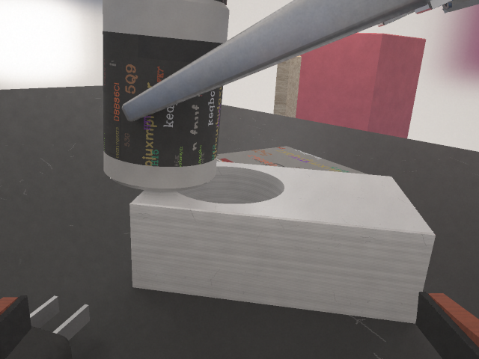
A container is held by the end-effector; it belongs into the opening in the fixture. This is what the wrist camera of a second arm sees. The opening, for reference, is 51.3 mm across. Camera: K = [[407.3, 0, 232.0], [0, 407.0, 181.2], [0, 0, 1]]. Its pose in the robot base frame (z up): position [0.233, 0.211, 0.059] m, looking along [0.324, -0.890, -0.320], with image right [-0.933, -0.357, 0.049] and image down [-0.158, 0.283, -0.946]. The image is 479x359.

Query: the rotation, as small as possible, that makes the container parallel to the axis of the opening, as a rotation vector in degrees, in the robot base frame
[-1, 2, 0]
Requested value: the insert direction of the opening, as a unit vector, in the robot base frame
[0.00, 0.00, -1.00]
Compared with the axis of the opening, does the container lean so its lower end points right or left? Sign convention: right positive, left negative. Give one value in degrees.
-3
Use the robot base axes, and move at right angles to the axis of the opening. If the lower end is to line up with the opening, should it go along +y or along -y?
-y
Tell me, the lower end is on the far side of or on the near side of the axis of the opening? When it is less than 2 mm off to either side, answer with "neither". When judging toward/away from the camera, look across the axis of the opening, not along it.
Far side
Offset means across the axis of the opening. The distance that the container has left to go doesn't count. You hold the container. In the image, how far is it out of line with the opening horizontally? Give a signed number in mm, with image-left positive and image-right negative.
+30.4 mm
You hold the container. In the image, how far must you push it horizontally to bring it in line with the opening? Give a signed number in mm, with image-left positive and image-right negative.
-30.4 mm
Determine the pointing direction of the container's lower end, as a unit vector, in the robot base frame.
[0.04, 0.02, -1.00]
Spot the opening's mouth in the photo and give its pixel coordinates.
(227, 182)
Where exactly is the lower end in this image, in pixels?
(160, 173)
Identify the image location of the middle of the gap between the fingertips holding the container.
(155, 103)
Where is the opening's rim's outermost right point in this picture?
(283, 183)
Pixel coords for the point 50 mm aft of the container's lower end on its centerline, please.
(165, 60)
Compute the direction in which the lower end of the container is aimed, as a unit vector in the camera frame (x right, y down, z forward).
[-0.09, 0.94, 0.32]
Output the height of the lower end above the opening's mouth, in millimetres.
1.4 mm
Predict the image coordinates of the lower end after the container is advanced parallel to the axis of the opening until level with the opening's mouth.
(160, 176)
